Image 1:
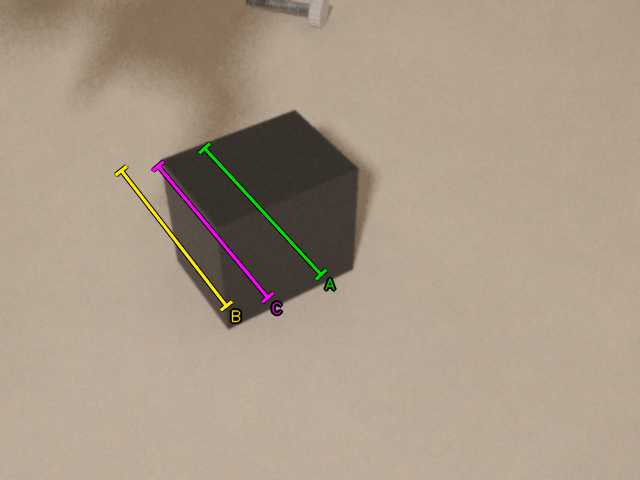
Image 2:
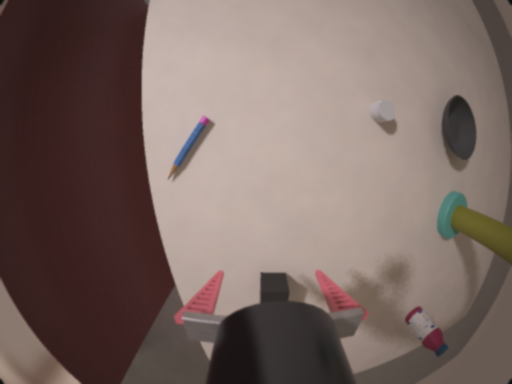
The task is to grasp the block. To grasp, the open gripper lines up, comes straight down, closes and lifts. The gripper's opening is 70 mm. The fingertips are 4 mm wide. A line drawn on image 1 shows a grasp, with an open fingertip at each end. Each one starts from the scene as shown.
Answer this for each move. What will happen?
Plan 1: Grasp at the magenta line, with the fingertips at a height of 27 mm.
It's held firmly, and lifts cleanly.
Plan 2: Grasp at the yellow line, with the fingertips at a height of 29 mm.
The fingers miss it, and close on air.
